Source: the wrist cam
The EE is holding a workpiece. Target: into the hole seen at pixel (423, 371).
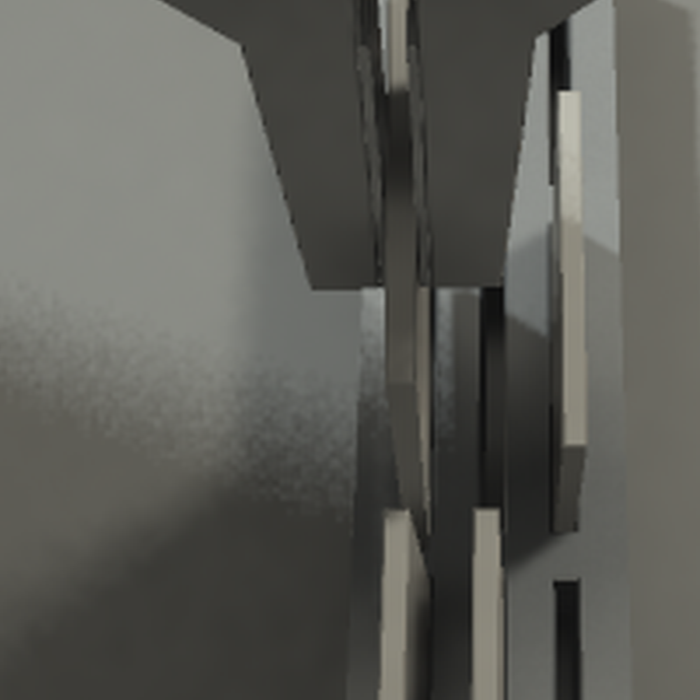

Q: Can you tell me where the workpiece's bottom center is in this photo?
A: (418, 384)
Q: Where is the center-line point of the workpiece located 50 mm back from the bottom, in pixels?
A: (401, 154)
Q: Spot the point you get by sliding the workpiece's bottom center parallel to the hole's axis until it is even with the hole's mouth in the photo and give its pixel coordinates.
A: (423, 412)
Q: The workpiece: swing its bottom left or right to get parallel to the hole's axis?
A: right
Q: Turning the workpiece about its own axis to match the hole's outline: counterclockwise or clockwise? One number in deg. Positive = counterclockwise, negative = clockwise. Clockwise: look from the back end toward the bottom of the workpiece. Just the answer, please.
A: -1
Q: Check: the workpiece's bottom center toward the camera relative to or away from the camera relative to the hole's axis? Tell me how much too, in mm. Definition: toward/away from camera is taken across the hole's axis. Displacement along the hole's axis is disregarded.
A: toward, 4.8 mm
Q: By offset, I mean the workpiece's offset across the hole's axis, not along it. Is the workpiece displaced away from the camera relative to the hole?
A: No
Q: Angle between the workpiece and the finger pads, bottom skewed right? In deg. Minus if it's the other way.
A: -1
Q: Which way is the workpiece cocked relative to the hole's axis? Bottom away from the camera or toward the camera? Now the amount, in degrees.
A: 0°
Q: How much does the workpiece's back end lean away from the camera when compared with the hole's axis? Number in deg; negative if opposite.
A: 0
